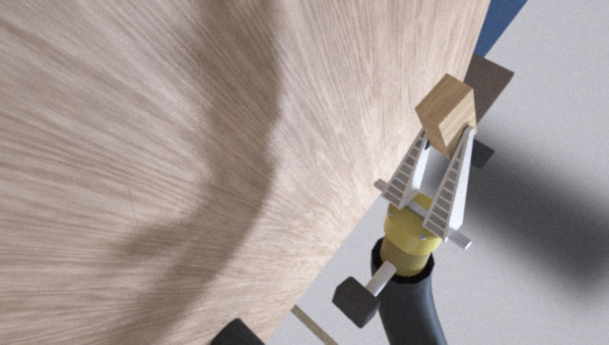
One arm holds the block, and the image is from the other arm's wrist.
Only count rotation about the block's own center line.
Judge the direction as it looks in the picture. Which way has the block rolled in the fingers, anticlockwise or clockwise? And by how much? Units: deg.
clockwise, 6.7 degrees

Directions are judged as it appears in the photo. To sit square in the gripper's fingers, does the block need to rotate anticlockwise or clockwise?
anticlockwise

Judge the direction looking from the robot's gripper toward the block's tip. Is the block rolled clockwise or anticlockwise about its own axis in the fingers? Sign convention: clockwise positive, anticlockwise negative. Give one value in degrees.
-6.7
